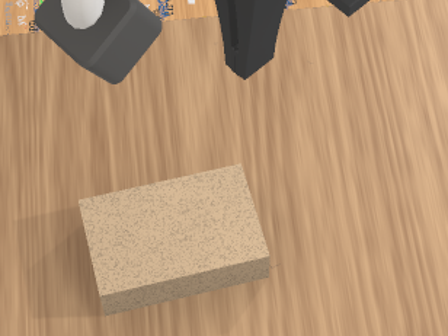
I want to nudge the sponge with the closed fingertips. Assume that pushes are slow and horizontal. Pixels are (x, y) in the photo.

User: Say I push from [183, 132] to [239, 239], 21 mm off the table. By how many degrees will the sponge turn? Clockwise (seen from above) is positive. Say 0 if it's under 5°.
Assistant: 43

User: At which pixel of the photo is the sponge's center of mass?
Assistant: [173, 238]

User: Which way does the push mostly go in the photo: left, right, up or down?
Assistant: down
